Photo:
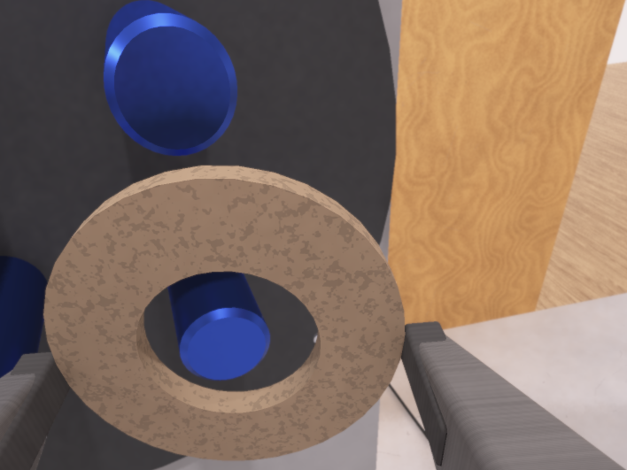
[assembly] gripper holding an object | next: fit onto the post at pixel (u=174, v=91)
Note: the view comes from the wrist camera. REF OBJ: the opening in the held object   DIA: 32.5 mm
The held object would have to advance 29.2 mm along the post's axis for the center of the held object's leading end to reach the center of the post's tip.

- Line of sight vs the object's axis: 38°
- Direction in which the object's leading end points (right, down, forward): [-0.04, -0.59, 0.81]
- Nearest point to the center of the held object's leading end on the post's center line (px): (196, 130)
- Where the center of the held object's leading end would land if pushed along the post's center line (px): (207, 258)
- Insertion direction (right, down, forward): [-0.30, -0.56, 0.77]

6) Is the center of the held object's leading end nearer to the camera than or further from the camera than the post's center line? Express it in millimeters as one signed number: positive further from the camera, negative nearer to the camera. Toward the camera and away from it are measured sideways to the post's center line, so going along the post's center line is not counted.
35.8
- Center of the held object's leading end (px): (232, 330)
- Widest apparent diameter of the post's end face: 126 px
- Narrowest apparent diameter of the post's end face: 113 px
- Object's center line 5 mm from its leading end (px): (230, 346)
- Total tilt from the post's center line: 15°
